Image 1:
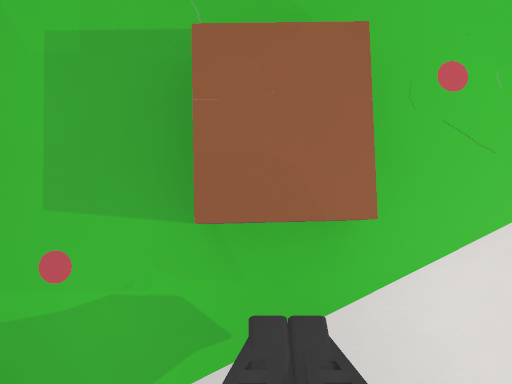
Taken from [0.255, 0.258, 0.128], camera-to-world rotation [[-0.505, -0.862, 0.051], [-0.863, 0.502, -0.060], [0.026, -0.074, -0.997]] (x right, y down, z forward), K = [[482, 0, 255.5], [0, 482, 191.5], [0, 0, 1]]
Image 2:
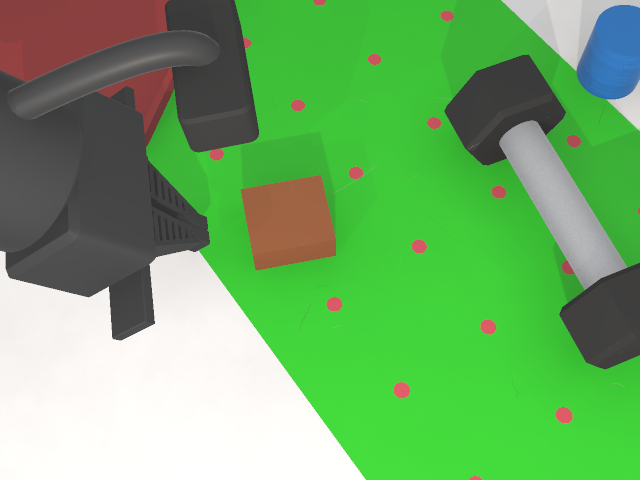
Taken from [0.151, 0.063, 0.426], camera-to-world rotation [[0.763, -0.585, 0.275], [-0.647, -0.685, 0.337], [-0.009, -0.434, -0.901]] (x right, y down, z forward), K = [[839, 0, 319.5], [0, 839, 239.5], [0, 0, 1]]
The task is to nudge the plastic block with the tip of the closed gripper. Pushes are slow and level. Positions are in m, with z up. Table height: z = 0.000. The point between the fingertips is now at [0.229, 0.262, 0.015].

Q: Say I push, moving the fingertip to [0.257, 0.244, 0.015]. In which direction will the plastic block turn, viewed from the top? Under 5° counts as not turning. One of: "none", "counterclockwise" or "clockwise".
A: none
